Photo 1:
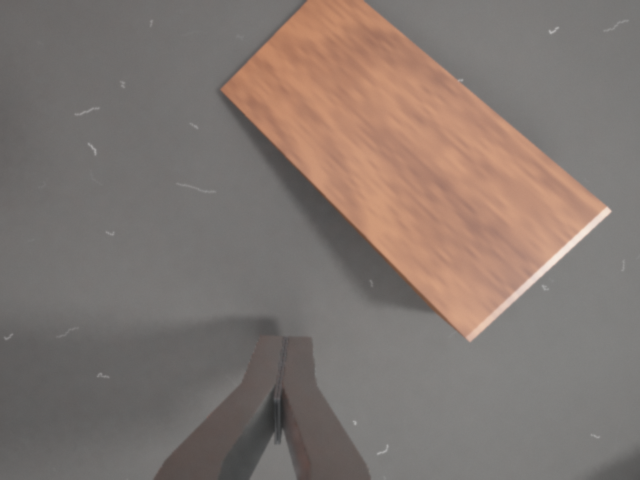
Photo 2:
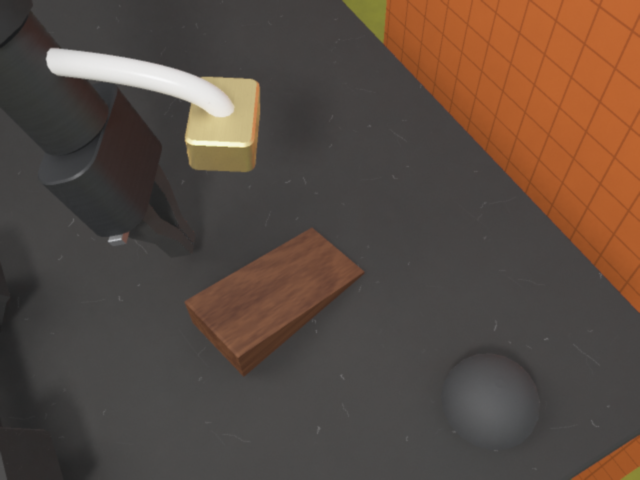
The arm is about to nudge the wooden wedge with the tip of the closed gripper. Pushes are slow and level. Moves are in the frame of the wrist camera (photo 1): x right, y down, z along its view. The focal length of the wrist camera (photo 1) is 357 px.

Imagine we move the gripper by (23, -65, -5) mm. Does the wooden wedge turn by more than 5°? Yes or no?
Yes

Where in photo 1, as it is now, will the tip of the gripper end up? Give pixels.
(352, 174)
